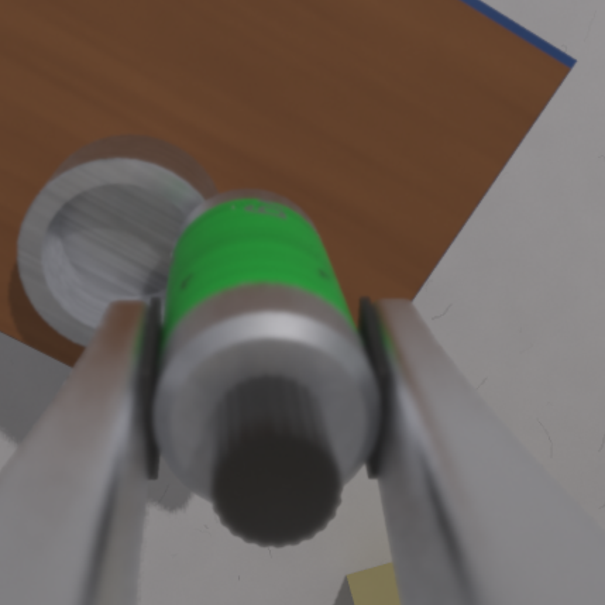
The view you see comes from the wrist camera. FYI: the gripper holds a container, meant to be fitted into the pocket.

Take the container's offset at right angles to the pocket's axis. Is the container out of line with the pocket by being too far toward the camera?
Yes
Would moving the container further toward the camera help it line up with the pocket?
No
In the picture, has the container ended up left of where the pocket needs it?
No
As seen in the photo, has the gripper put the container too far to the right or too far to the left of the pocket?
It has put it too far to the right.
